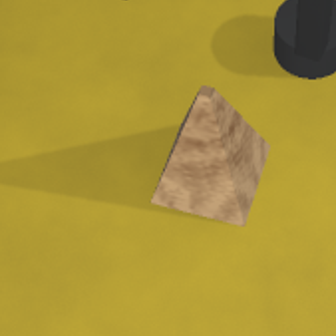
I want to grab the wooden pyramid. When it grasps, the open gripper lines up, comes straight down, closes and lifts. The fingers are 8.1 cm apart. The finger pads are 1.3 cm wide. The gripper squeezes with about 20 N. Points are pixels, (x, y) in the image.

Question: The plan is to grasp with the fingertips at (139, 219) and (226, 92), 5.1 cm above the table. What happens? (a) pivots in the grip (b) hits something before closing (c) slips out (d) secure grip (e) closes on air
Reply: d
